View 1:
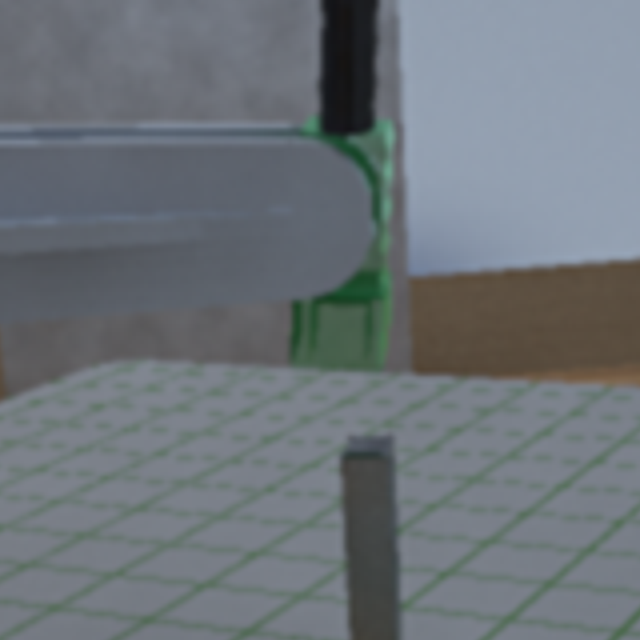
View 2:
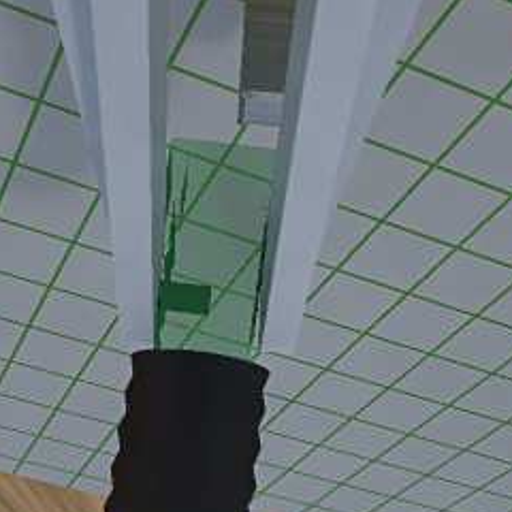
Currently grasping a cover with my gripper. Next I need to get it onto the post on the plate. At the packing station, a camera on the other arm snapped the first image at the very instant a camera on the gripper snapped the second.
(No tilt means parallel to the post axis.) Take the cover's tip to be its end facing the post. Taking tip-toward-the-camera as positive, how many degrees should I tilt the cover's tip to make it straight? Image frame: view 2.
-5 degrees

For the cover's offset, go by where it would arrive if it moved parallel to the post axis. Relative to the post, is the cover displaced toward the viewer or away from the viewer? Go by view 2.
Toward the viewer

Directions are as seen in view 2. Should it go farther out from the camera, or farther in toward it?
Farther out from the camera, 3.1 mm.

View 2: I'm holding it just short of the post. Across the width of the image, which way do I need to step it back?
To the right.

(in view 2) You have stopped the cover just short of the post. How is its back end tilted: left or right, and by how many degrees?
Left, 4°
